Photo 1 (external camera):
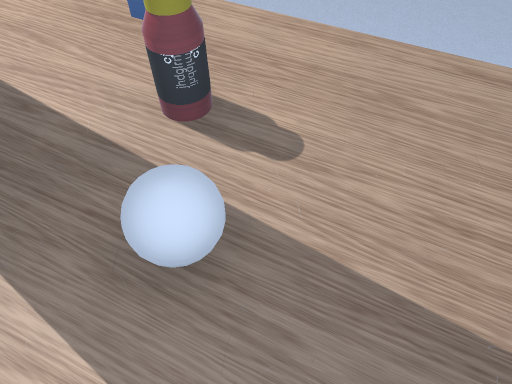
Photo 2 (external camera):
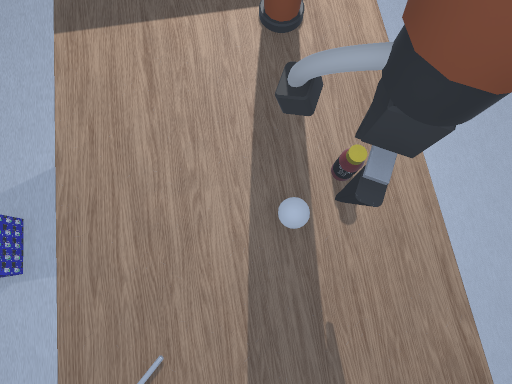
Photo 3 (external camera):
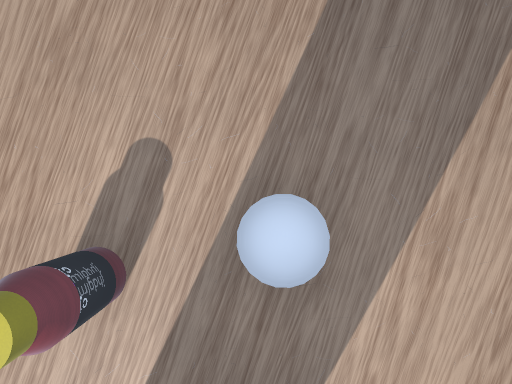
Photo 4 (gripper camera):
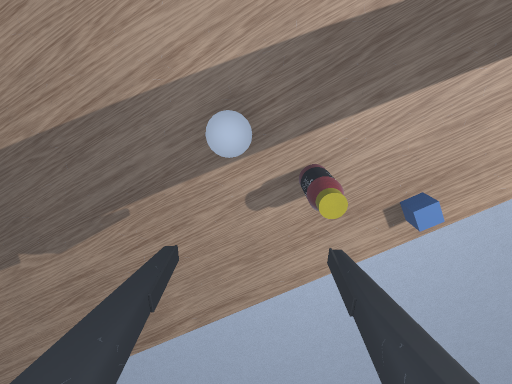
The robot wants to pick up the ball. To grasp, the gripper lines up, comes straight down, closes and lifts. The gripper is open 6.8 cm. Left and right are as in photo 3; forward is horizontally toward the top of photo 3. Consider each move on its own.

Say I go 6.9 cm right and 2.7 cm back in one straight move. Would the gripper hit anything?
No.

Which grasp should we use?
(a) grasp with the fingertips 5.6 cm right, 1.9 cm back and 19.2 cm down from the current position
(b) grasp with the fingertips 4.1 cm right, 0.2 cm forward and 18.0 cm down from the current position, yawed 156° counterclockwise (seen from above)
(b)

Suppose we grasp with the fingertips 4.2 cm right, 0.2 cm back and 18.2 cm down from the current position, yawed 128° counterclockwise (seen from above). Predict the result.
It's held firmly, and lifts cleanly.

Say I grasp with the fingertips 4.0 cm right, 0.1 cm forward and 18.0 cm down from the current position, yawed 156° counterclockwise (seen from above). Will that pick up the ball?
Yes

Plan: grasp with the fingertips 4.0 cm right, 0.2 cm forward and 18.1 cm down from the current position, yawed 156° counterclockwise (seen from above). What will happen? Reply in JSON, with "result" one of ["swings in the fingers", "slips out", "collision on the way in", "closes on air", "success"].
{"result": "success"}
